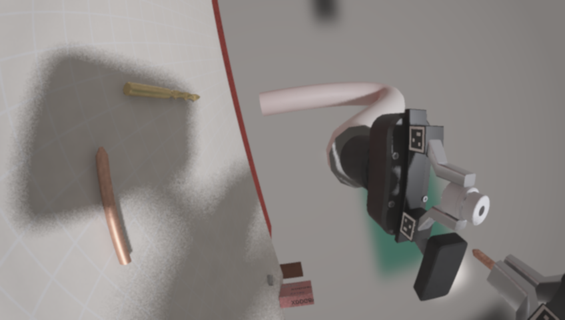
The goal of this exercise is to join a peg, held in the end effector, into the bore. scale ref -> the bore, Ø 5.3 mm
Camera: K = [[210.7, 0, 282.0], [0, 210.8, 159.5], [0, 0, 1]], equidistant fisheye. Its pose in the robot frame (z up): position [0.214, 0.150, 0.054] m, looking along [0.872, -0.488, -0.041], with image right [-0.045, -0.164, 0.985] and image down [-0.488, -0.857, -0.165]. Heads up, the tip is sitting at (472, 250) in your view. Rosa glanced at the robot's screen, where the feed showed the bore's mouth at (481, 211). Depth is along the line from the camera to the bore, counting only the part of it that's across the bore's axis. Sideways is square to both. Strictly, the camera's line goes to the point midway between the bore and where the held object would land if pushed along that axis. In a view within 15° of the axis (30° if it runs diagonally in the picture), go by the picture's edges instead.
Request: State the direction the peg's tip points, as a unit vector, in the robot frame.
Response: [0.95, -0.32, -0.01]

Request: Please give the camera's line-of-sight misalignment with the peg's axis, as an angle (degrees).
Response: 62.6 deg

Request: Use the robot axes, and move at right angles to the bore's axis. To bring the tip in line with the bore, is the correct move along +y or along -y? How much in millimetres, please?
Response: +y, 19 mm

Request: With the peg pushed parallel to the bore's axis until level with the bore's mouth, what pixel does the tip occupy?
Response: (471, 248)

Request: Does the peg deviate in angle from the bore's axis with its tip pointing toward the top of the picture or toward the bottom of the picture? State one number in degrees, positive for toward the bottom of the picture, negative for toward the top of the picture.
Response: -2.0

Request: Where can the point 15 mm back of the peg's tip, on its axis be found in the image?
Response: (491, 265)

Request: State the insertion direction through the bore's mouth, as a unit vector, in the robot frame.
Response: [0.94, -0.34, -0.05]

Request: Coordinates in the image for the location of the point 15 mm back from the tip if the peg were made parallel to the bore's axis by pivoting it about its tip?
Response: (492, 264)

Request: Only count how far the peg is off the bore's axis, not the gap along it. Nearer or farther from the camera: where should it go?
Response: nearer

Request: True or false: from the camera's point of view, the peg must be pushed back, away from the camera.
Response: False

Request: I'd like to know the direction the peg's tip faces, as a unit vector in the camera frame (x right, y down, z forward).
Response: [-0.01, -0.19, 0.98]

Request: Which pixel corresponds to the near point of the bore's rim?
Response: (479, 209)
